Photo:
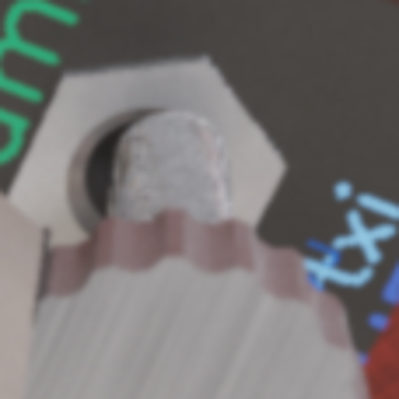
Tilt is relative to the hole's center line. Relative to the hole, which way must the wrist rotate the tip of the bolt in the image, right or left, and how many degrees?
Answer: Left, 4 degrees
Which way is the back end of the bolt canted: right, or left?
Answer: It's canted left.
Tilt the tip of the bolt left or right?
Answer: Left
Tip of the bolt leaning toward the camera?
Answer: No
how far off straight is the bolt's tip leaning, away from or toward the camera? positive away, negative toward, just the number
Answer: +8°
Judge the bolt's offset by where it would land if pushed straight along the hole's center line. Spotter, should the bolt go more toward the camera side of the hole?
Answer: No
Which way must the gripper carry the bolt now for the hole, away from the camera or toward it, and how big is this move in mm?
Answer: Away from the camera, 1.8 mm.
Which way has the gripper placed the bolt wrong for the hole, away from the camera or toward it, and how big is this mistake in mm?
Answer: Toward the camera, 1.8 mm.
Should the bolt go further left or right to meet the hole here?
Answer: left
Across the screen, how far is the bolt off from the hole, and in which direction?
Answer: 3.0 mm to the right
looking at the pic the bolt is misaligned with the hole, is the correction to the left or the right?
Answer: to the left
